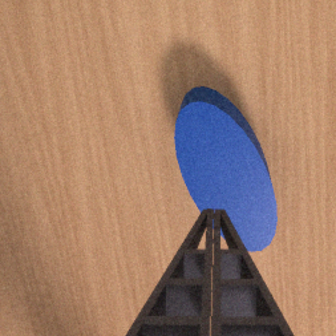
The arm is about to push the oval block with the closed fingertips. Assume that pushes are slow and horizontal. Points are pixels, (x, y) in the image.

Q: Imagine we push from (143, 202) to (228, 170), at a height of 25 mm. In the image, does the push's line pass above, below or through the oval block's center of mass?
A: Through it

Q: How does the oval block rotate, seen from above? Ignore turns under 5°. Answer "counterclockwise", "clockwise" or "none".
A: none
